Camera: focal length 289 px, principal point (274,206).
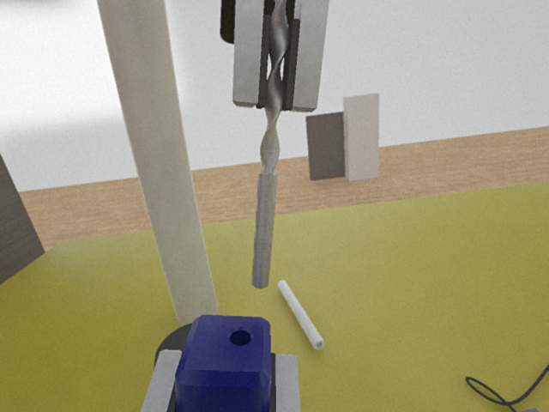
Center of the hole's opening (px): (240,335)
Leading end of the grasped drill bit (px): (260,284)
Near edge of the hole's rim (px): (239,343)
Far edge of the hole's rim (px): (241,328)
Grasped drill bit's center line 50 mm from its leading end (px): (273,100)
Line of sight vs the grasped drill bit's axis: 58.5°
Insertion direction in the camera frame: [-0.07, 0.94, 0.32]
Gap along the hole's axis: 7 mm
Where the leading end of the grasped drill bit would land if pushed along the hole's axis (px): (258,304)
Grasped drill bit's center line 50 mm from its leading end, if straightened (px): (272,100)

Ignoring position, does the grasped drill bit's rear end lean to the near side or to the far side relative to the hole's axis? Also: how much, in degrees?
Far side, 2.7°

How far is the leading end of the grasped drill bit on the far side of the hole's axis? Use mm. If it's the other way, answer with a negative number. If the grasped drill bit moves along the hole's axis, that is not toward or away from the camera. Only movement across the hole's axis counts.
12

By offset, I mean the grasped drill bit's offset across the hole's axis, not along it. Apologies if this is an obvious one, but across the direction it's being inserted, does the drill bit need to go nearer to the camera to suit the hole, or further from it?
nearer

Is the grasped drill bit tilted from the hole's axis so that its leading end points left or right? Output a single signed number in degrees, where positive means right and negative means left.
-0.4
